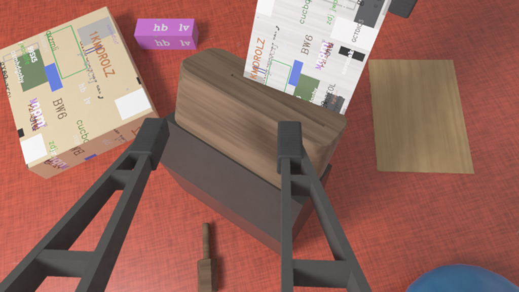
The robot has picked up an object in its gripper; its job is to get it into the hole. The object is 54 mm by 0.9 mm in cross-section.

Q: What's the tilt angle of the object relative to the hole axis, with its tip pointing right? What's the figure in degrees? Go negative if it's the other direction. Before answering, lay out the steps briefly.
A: Tip at (292, 95)
30 mm back along its center line: (309, 38)
If it were straight, that would be at (312, 39)
The difference has a component of 3.0 px left
At about 2.24 px/mm, that's 3.0 / 2.24 = 1.3 mm
Its rear end leans asin(1.3 / 30) = 2° that way, so its tip points right
Answer: 2
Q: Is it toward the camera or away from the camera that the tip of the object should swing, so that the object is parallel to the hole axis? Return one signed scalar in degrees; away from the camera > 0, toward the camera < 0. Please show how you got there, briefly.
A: If it were straight, the object would be seen about 59° from end-on
It's seen about 60° from end-on
Its rear end leans 60 - 59 = 1° away from the camera, so its tip points toward the camera
Answer: 1
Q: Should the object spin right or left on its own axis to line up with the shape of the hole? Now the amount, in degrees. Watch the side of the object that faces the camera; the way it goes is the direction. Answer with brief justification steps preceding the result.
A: Across its tip, its midline runs from (246, 77) to (341, 113)
Matched to the hole, that would run from (249, 74) to (338, 117)
So it's rolled about 9° right
Answer: left, 9°
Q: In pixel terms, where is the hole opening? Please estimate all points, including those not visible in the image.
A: (276, 99)
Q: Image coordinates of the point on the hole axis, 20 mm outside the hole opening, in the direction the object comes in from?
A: (287, 64)
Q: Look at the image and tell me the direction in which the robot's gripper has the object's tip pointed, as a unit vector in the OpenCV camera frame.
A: [-0.20, 0.76, 0.62]
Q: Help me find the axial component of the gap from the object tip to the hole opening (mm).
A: 4.4 mm
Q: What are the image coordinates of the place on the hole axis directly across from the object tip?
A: (278, 91)
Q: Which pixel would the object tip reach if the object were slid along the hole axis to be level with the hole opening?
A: (290, 102)
